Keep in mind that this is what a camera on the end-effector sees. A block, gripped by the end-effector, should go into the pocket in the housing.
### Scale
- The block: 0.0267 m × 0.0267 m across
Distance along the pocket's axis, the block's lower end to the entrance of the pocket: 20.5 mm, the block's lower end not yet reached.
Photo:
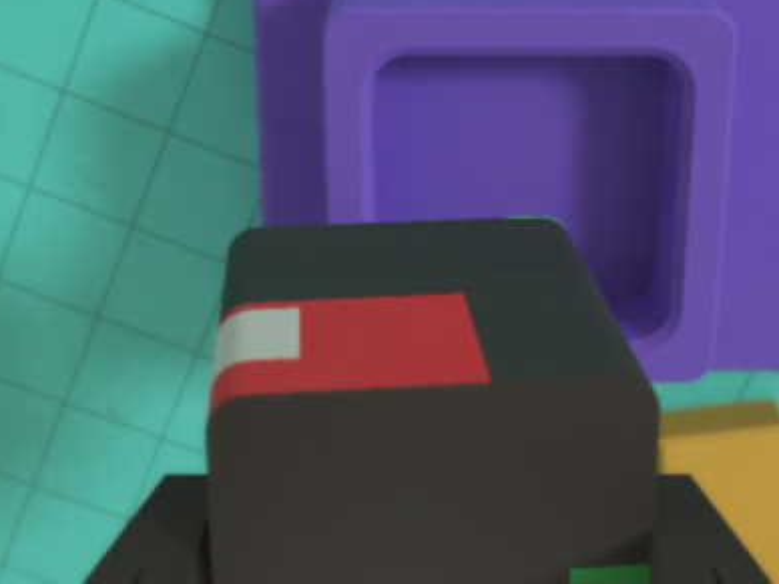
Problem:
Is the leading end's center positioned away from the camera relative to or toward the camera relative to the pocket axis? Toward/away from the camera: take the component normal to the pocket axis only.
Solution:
Away
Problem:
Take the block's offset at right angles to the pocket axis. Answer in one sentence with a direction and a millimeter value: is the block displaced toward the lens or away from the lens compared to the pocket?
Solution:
It is displaced 6 mm away from the lens.
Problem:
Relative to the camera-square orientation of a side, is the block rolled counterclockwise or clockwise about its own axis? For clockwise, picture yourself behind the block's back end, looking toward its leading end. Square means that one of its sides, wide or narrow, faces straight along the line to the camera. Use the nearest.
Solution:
Clockwise
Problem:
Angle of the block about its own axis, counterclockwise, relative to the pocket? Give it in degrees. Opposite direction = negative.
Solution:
0
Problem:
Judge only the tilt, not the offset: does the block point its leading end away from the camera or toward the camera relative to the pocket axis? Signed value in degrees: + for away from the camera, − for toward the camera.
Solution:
0
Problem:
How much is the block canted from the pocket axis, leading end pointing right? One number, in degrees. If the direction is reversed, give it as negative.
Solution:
-6
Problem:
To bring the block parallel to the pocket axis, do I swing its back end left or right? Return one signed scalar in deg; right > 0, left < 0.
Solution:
-6
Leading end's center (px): (401, 377)
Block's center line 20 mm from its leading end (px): (426, 525)
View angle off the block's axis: 28°
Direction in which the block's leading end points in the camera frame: [-0.10, -0.27, 0.96]
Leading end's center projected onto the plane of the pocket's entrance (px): (405, 271)
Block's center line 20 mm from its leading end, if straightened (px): (395, 530)
